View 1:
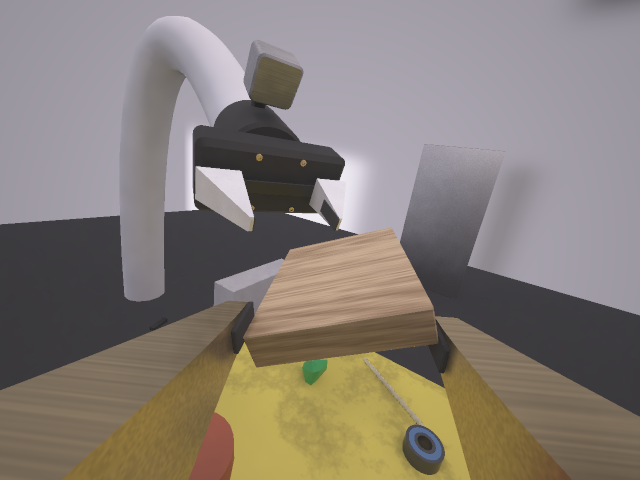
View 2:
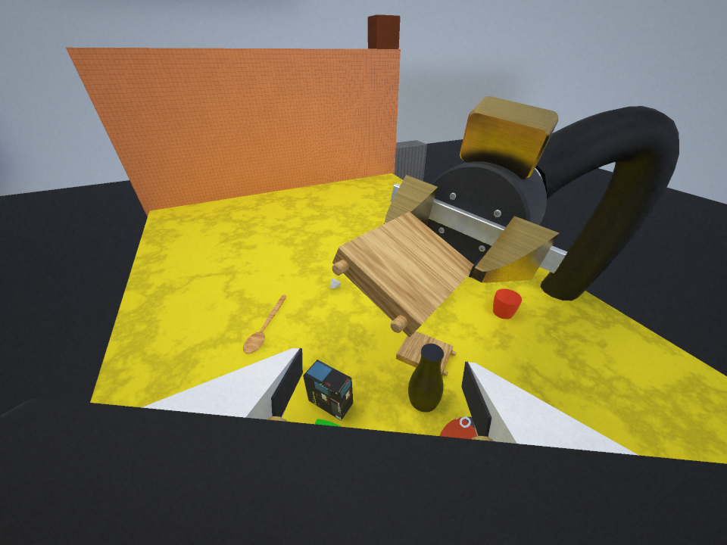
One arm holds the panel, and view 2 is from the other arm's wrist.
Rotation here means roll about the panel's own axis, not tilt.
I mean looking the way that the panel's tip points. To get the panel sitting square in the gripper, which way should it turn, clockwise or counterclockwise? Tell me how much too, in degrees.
clockwise, 16°

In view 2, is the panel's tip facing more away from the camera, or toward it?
toward
